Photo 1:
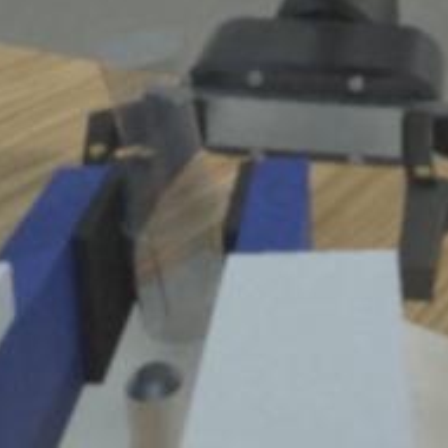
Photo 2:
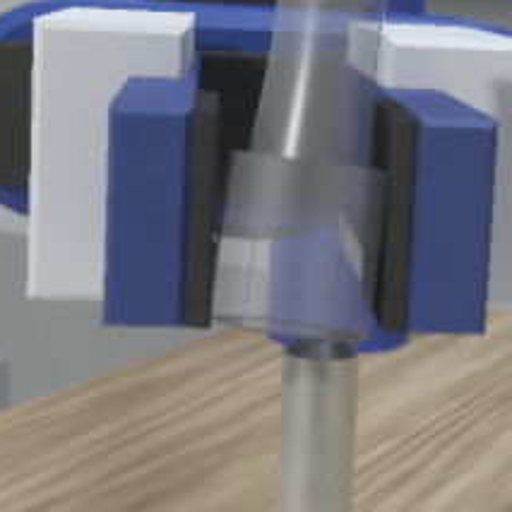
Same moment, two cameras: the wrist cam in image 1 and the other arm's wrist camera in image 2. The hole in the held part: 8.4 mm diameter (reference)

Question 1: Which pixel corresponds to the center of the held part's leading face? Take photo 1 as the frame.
[196, 306]
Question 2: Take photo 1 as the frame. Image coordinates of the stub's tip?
[153, 372]
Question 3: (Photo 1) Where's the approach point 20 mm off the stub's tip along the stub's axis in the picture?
[143, 232]
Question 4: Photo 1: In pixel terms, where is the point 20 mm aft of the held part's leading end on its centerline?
[170, 184]
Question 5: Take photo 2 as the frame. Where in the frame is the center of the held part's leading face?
[286, 327]
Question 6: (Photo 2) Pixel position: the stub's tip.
[322, 336]
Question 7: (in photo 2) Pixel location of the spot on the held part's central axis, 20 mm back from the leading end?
[315, 119]
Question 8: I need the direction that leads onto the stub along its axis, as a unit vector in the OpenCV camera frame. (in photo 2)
[-0.05, 0.99, 0.13]
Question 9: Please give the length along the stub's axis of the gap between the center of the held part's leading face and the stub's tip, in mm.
3.2 mm
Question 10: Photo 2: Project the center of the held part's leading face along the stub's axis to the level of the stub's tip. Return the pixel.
[285, 360]
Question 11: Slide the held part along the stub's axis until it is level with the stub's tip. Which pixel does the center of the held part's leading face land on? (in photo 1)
[197, 327]
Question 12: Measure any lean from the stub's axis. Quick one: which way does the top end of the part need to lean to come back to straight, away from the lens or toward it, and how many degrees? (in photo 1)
Away from the lens, 6°
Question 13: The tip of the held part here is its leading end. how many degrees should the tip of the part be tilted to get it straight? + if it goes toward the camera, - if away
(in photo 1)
+6°
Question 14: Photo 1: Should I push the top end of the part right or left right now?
Right
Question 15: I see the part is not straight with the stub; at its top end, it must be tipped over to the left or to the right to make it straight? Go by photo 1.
It must be tipped to the right.
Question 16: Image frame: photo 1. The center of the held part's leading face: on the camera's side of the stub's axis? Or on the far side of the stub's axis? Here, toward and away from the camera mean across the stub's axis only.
Far side
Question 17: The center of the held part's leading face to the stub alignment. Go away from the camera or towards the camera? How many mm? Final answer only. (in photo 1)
Towards, 8.8 mm
